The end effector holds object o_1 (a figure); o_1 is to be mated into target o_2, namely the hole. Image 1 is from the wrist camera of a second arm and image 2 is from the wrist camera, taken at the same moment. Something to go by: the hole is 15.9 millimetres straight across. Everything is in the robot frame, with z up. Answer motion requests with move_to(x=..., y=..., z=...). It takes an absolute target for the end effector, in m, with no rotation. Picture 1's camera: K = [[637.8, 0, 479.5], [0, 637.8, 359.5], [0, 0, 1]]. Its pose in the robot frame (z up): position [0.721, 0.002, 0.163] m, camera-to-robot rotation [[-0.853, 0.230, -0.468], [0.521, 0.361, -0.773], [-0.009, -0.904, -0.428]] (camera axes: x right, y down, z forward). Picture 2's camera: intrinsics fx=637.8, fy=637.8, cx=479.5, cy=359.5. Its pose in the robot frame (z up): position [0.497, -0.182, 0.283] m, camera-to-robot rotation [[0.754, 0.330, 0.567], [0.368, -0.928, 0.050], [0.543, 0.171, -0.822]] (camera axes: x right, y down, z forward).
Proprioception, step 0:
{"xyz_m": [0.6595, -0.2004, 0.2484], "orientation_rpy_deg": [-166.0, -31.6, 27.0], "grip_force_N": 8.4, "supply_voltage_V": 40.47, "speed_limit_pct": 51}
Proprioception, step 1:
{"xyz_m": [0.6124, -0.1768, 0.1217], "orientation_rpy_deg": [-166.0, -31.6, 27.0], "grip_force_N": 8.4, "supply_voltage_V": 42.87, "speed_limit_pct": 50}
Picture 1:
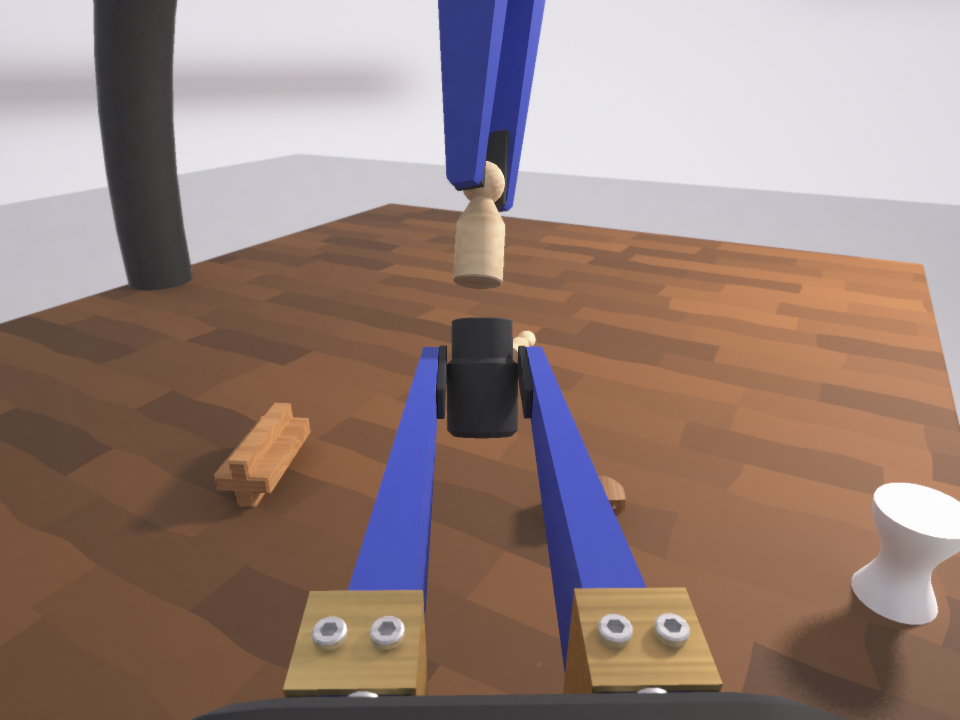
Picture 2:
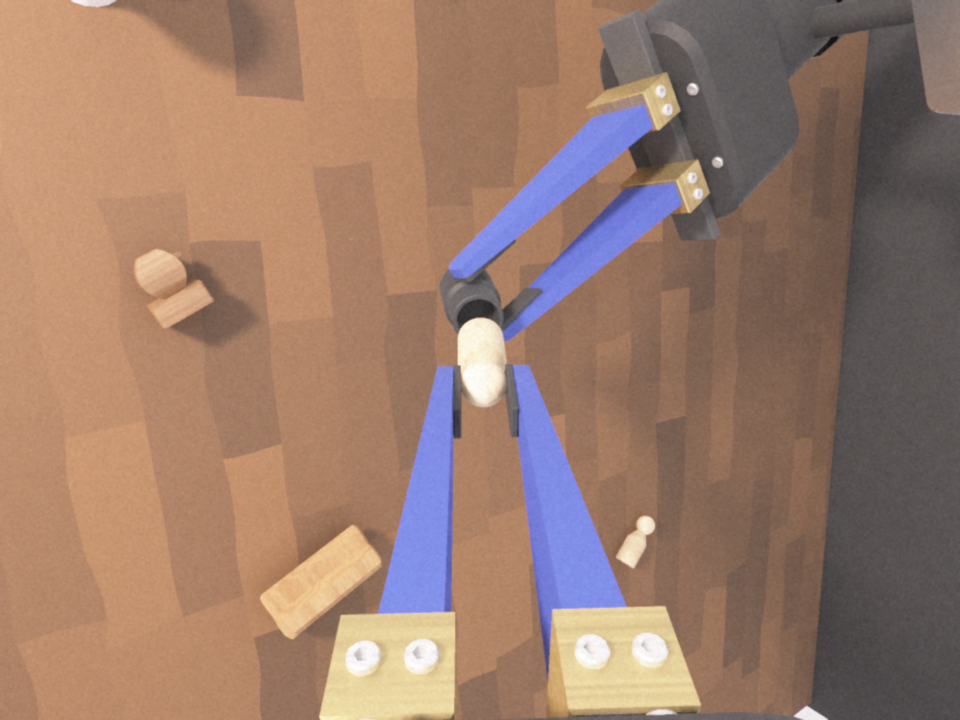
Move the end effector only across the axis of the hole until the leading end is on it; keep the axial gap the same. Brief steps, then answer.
Now at [0.6124, -0.1768, 0.1217]
Move by [-0.0003, 0.0021, 0.0009]
x: 0.6124 - 0.0003 = 0.6121
y: -0.1768 + 0.0021 = -0.1747
z: 0.1217 + 0.0009 = 0.1226
So: move_to(x=0.6121, y=-0.1747, z=0.1226)
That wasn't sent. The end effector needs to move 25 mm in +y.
move_to(x=0.6124, y=-0.1518, z=0.1217)
